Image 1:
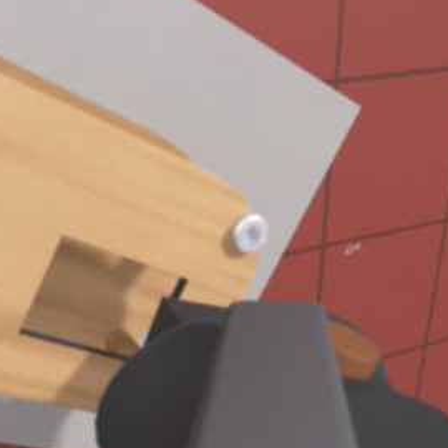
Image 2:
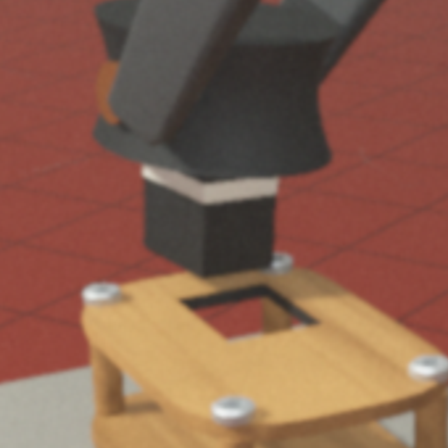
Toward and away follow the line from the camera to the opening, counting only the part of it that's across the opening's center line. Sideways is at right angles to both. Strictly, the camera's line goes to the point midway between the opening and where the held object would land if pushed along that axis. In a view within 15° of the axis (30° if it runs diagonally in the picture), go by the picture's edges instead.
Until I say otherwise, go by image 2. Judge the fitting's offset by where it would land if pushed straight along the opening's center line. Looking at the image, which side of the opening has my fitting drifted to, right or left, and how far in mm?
Left, 6 mm
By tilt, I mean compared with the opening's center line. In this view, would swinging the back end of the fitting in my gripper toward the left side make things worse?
No
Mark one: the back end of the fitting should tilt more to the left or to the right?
left
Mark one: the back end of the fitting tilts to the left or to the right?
right
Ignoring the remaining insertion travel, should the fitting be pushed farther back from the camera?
No.
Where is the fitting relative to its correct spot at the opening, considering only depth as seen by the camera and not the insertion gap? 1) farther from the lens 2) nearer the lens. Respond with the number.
1
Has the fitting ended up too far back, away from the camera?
Yes
